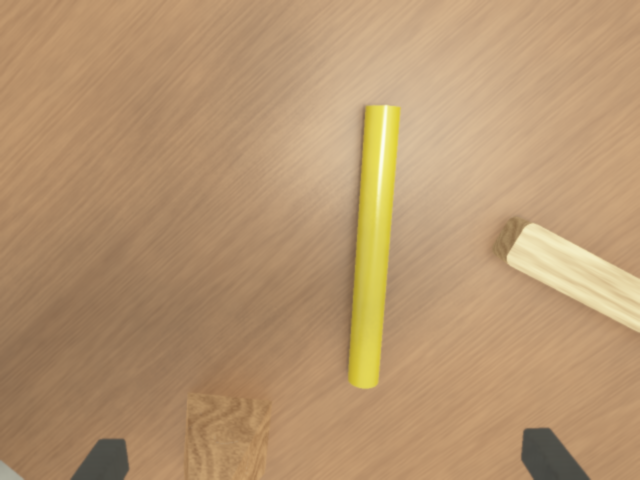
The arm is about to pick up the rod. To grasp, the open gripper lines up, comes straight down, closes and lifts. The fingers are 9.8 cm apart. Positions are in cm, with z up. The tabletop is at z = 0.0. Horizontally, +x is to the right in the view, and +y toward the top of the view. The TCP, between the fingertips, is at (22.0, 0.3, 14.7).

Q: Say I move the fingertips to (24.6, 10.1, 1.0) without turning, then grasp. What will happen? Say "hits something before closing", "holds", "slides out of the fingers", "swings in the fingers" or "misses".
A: misses

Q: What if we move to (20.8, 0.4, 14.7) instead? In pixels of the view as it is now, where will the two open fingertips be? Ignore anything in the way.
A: (79, 452) and (472, 442)

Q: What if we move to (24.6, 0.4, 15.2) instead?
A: (227, 463) and (636, 453)

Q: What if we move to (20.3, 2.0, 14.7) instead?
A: (49, 394) and (456, 384)

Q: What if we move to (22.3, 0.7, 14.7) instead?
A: (139, 439) and (535, 429)

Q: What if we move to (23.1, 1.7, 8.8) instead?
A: (218, 313) and (483, 306)
